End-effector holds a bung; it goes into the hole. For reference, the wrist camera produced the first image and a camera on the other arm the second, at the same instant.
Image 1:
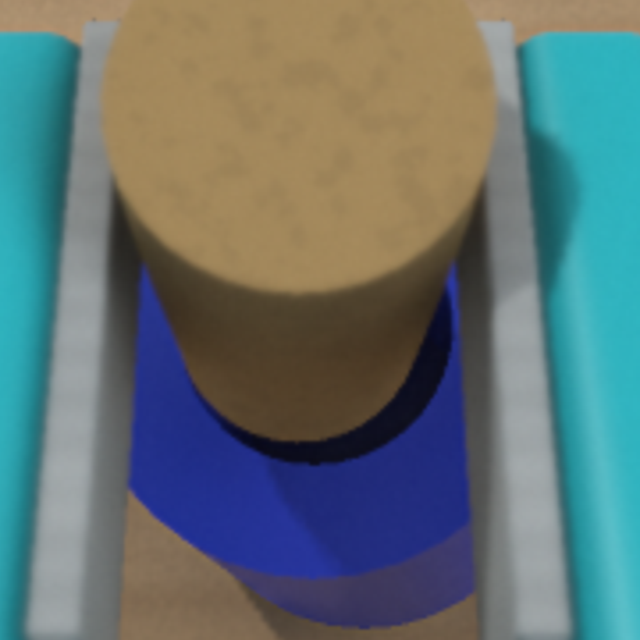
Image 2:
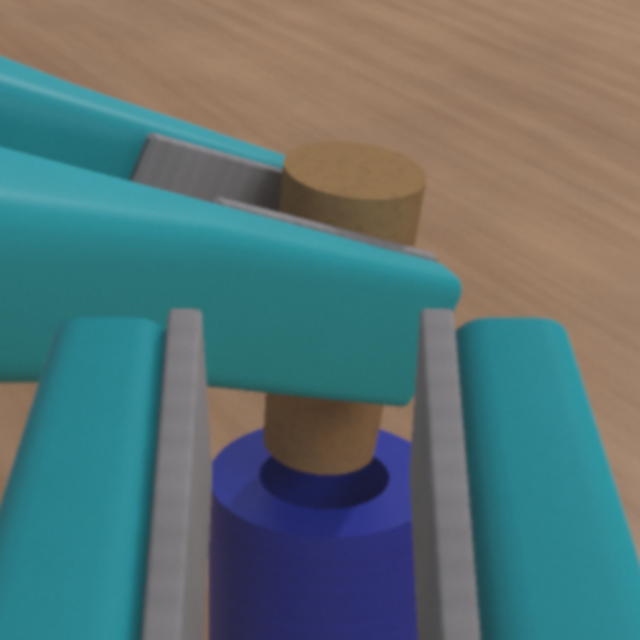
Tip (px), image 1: [298, 318]
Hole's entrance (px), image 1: [315, 323]
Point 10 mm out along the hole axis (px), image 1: [299, 286]
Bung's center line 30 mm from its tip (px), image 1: [298, 145]
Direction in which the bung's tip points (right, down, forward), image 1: [0.00, 0.44, 0.90]
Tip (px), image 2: [318, 442]
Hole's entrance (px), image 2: [324, 475]
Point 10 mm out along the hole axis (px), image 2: [326, 401]
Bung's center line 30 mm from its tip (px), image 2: [348, 218]
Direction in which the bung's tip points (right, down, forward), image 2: [-0.11, 0.91, 0.39]
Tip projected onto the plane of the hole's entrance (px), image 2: [318, 474]
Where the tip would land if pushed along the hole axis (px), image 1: [305, 332]
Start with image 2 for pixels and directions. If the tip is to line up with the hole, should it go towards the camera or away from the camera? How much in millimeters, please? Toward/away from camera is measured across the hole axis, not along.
Towards, 0.3 mm
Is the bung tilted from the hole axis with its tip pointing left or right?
Left
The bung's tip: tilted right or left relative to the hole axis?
Left
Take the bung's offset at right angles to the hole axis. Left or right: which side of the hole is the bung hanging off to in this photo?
left
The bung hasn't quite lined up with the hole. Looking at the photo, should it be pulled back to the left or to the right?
It should be pulled back to the right.
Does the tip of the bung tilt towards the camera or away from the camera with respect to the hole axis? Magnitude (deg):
Away, 3°
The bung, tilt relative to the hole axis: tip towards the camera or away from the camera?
Away
